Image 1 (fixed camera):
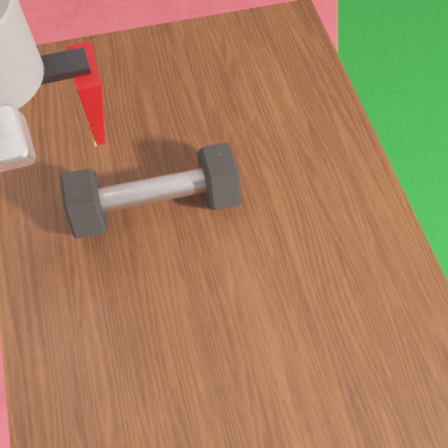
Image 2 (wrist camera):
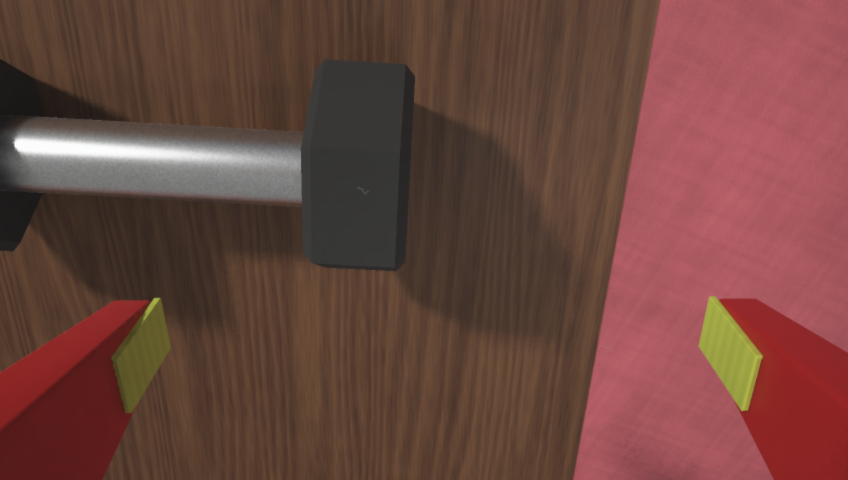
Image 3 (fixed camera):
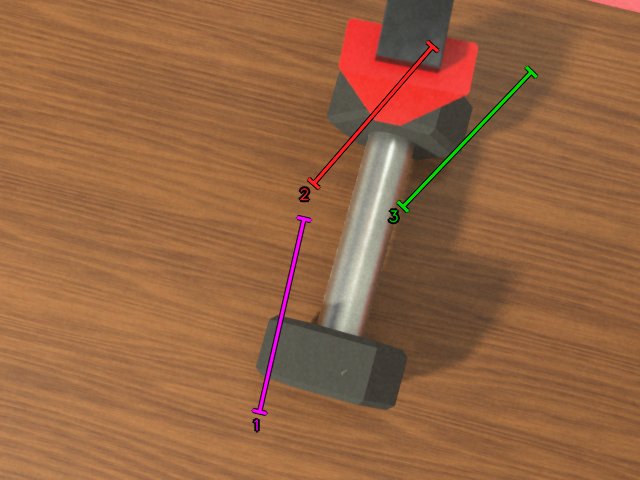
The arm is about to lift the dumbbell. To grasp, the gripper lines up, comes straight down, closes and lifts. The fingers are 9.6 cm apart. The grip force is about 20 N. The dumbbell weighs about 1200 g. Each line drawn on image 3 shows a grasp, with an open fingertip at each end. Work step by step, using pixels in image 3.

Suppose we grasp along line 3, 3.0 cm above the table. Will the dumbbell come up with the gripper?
Open fingertips: (403, 206) and (531, 72)
Way in: a finger hits the dumbbell at (390, 207).
Answer: No.
